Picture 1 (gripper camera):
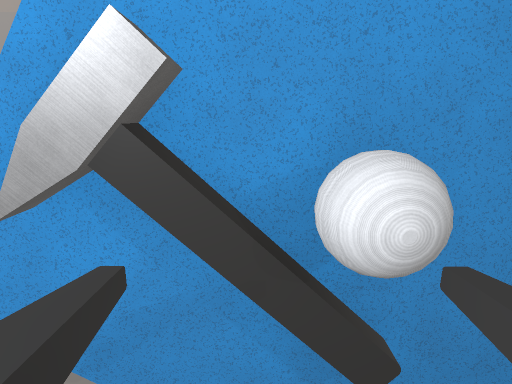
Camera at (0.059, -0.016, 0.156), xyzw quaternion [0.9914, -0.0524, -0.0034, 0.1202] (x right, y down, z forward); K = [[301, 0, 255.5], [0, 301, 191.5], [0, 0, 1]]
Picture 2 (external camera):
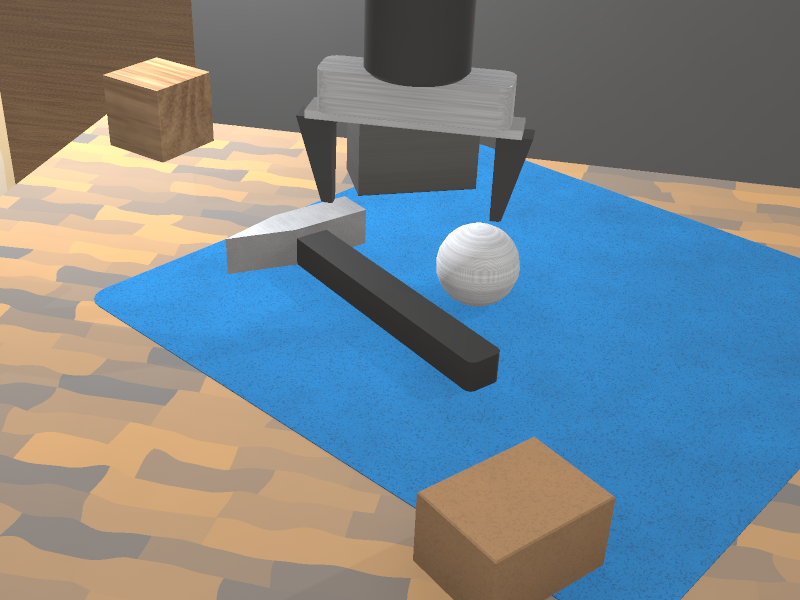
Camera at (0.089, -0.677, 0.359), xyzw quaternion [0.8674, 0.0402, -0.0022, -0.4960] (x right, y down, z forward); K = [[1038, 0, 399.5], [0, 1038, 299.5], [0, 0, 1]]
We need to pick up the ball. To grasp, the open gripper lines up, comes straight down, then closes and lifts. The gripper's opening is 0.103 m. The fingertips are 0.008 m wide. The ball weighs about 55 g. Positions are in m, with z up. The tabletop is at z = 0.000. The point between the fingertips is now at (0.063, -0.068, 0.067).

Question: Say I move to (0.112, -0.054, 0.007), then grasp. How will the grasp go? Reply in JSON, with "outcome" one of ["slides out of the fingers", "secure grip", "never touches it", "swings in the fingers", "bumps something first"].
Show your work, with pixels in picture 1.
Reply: Open fingertips: (265, 181) and (468, 181)
Their height above the table: 0.007 m
Way in: clear.
The fingers overlap it by 0.048 m from their tips.
Width at the pads: 0.054 m
Once gripped, the pads press on it about 10° from head-on.
Weight: about 55 g
Center of mass: (378, 213), 0.010 m horizontally from the middle of where it's gripped
The pads can hold that.
Answer: {"outcome": "secure grip"}

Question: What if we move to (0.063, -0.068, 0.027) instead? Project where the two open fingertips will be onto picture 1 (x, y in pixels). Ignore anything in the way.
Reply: (162, 231) and (388, 231)

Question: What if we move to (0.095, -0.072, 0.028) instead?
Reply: (233, 234) and (460, 234)

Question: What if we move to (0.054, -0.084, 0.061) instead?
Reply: (117, 311) and (404, 312)

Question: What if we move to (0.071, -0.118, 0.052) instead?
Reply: (186, 364) and (434, 364)

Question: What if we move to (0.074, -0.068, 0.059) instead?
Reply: (167, 261) and (460, 262)

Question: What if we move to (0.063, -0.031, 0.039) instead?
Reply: (136, 155) and (401, 156)

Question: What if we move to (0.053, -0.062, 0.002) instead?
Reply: (156, 205) and (350, 206)
